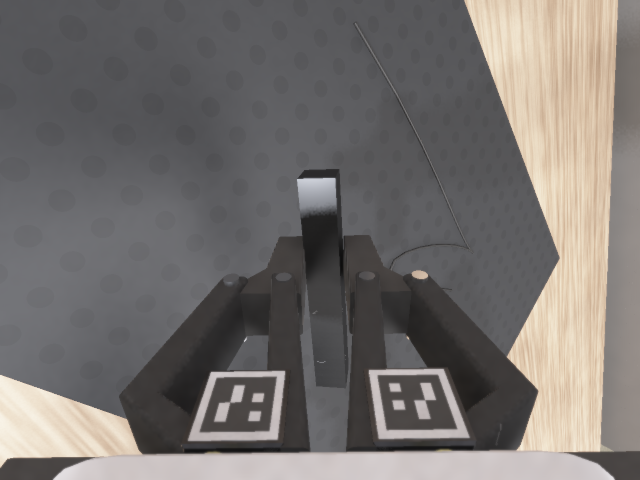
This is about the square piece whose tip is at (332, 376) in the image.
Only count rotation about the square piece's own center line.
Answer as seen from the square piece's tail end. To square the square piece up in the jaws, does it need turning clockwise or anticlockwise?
Anticlockwise
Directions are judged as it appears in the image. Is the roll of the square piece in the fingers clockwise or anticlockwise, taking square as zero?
Clockwise
